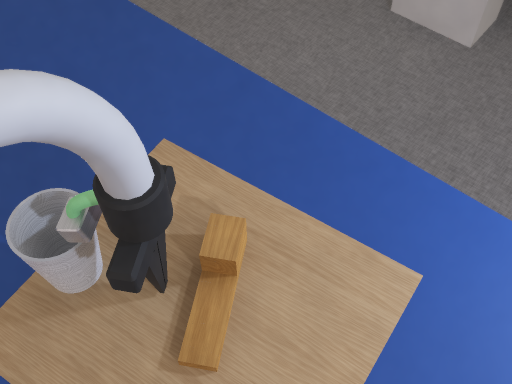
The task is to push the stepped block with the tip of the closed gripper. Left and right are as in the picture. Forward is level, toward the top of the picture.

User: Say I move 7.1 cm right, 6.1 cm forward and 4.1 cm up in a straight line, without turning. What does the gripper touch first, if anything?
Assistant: The stepped block
